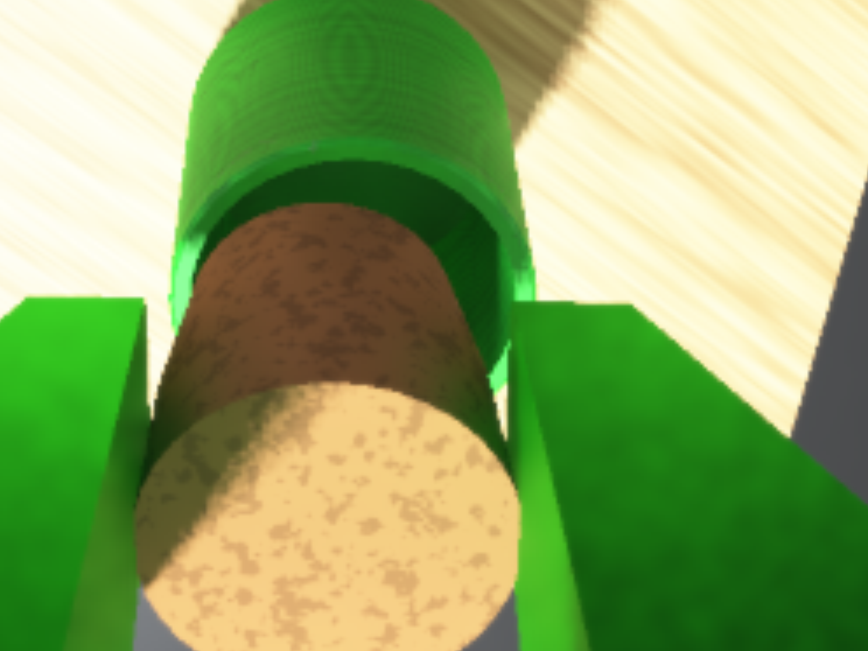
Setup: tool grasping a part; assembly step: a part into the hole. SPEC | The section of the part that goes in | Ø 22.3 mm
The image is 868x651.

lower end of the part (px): [322, 313]
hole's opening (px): [352, 303]
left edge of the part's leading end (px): [191, 315]
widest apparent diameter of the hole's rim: 326 px
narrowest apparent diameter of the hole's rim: 278 px
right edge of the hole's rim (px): [516, 301]
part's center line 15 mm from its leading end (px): [325, 458]
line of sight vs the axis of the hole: 34°
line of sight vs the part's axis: 37°
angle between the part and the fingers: 5°
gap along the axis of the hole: 2.0 mm
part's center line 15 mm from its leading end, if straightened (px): [322, 449]
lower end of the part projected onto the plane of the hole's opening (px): [321, 297]
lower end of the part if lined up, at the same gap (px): [353, 319]
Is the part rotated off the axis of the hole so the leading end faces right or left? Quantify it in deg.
1° left
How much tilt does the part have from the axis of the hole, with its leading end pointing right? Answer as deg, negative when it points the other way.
-1
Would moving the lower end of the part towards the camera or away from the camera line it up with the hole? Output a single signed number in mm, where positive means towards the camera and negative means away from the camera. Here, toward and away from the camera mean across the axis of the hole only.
-0.5
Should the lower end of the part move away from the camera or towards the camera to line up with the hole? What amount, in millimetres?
0.5 mm away
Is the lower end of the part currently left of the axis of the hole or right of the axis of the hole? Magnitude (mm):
2.2 mm left
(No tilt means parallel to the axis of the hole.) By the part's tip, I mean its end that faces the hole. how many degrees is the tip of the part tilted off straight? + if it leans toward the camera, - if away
+3°
